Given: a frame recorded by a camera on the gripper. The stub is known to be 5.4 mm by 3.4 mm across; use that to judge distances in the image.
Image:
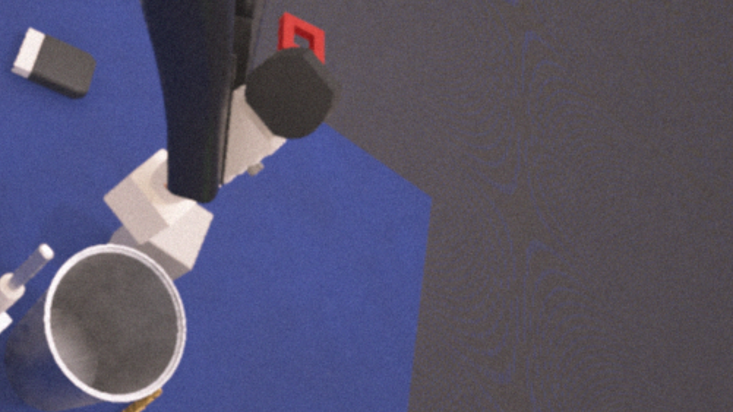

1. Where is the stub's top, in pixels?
(47, 250)

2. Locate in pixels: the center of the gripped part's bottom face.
(137, 207)

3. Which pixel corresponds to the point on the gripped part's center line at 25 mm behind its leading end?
(190, 168)

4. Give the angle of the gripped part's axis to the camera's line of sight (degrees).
34

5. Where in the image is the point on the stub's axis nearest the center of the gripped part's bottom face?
(125, 172)

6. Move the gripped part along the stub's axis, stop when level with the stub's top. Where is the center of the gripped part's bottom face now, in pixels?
(55, 279)

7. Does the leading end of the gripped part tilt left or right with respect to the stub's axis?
left

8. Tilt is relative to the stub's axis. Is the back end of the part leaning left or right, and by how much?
Right, 2°

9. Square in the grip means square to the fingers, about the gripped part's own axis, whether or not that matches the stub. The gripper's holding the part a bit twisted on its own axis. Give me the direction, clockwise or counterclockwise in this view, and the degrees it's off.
Clockwise, 18°

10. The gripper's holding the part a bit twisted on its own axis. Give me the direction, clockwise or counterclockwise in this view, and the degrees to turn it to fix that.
Counterclockwise, 18°

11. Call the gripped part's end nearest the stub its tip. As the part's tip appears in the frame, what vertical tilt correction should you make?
Tip tilted down

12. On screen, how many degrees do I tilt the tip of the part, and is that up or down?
2°, down

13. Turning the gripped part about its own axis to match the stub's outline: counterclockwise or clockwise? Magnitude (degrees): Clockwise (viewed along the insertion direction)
3° counterclockwise

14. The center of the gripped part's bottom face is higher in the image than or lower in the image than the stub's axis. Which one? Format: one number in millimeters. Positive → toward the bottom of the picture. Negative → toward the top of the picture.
9

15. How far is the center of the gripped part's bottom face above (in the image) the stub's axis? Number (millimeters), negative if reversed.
-9
